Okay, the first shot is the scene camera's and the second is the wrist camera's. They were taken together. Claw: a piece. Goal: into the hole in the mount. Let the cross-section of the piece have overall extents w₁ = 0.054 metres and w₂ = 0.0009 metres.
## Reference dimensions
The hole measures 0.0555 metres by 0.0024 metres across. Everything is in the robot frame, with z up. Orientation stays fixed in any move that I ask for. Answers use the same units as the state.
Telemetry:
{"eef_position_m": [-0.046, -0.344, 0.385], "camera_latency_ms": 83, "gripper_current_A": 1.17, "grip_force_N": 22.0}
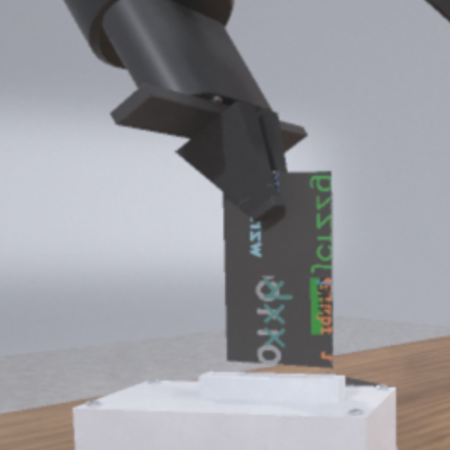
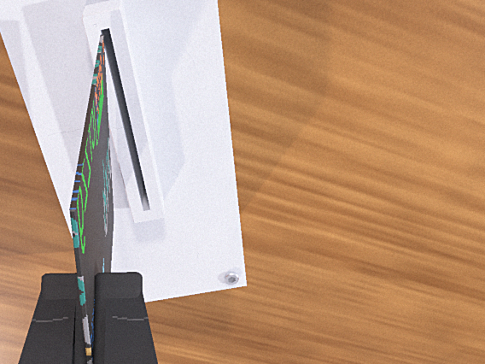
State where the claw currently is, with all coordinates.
[-0.046, -0.344, 0.385]
